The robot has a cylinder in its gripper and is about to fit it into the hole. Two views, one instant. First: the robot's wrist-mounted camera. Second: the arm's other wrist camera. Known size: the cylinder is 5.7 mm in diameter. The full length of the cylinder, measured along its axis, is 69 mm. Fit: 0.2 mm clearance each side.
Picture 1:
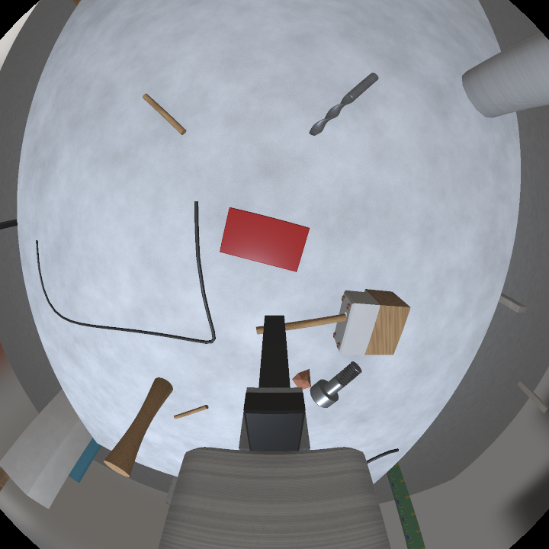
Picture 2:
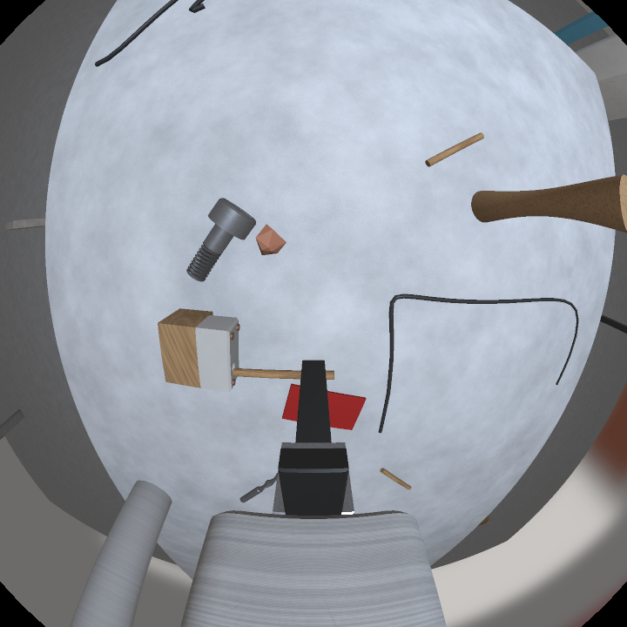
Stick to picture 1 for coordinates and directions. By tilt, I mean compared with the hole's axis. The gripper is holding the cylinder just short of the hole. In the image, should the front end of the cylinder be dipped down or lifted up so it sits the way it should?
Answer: down
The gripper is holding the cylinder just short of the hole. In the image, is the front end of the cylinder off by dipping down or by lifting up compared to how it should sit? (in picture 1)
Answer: up
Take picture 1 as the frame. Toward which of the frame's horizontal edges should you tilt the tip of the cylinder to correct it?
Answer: Toward the bottom edge
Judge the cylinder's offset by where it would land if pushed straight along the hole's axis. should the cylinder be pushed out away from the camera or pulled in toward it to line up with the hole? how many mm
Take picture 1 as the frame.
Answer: pushed out away from the camera, 4.4 mm
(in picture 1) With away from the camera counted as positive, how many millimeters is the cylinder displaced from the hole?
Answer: -4.4 mm
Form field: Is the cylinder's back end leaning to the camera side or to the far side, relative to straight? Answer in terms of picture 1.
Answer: The back end leans 5° to the camera side.
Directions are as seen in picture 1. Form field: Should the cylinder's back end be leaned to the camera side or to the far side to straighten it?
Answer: The back end should be leaned 5° to the far side.
